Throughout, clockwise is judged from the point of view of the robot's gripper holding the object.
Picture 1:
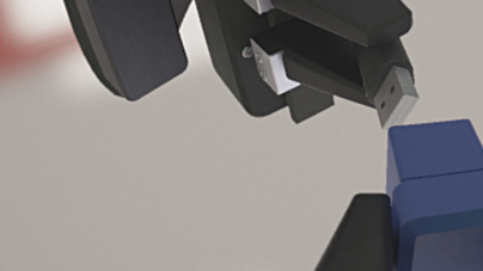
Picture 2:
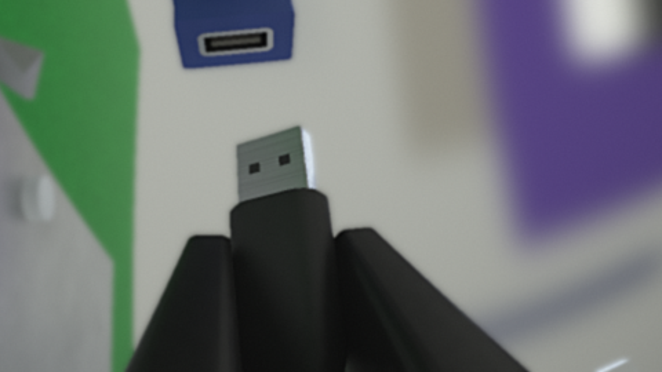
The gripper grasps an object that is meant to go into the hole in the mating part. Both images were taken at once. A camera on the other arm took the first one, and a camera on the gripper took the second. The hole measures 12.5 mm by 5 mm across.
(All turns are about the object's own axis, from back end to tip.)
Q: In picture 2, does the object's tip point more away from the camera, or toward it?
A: away
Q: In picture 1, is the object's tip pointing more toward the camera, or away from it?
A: toward
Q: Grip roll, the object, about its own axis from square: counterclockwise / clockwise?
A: counterclockwise
